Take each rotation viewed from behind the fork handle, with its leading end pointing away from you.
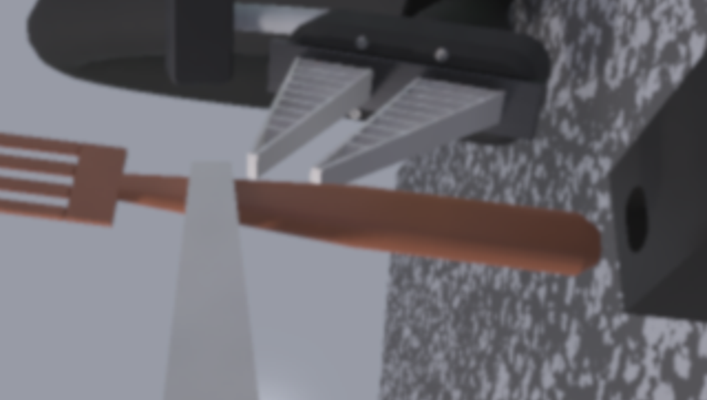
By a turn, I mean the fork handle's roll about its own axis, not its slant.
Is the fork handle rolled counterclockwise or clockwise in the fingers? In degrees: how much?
22° clockwise
